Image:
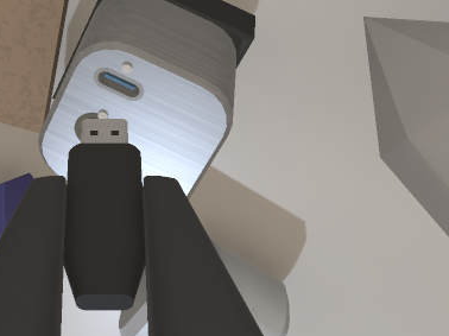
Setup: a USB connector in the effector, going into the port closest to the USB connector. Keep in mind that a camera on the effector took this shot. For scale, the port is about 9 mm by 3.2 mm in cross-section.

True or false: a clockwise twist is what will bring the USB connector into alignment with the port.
True

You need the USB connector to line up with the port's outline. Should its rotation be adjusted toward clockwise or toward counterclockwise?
It should be adjusted toward clockwise.

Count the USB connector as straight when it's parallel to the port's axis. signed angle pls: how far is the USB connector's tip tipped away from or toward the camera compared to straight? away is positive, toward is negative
-12°

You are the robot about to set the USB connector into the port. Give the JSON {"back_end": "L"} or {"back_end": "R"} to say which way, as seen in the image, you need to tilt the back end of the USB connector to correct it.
{"back_end": "L"}

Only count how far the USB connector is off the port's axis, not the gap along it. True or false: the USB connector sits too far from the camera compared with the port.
False
